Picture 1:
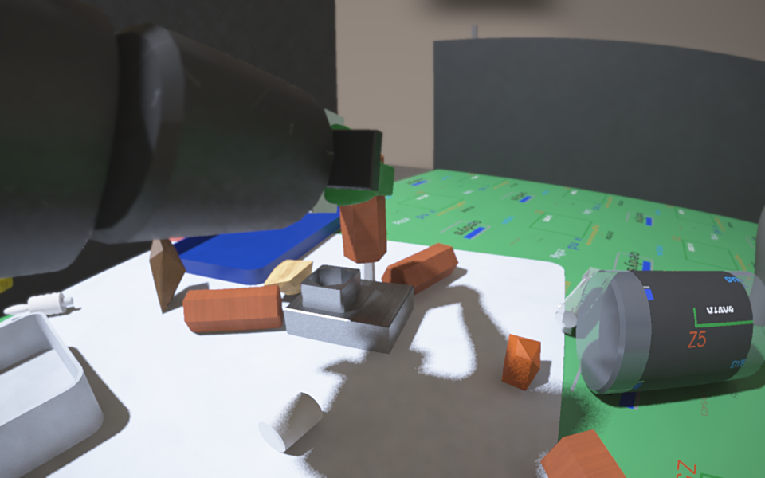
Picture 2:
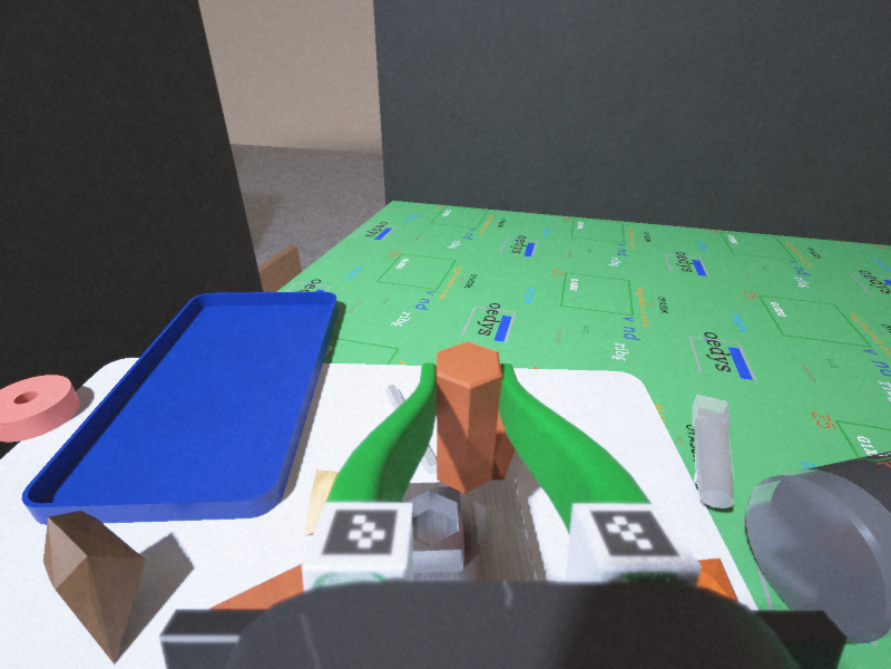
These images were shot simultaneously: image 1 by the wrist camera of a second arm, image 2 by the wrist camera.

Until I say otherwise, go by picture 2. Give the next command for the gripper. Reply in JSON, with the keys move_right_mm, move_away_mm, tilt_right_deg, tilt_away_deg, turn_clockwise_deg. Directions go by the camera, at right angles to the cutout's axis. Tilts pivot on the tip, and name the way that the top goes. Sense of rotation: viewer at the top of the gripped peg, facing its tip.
{"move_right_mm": -14.8, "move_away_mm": -19.6, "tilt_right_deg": 0, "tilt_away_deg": 4, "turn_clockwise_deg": -3}

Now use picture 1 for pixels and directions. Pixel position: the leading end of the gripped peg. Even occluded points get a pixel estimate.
[365, 255]

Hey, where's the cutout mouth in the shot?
[331, 276]

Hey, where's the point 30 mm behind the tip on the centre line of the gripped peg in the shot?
[363, 210]

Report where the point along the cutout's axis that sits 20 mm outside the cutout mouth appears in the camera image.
[329, 245]

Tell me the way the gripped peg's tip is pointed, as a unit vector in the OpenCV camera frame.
[0.04, 0.92, 0.40]

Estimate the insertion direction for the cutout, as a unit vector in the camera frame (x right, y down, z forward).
[0.02, 0.94, 0.34]

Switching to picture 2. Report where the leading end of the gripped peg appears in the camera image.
[463, 469]

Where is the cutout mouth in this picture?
[429, 517]

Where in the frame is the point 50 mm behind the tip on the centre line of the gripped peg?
[467, 388]

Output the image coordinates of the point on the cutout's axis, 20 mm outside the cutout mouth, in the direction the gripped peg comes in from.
[429, 485]

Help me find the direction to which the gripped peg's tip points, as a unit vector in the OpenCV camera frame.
[-0.01, 0.81, 0.59]

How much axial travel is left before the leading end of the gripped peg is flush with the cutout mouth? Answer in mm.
8 mm

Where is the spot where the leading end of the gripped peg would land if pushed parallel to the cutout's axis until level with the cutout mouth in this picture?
[463, 481]

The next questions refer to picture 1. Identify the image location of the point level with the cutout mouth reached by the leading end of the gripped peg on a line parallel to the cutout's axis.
[366, 267]

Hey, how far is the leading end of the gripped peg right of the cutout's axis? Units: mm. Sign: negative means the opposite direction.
22

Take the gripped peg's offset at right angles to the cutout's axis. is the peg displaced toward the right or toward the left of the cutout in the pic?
toward the right
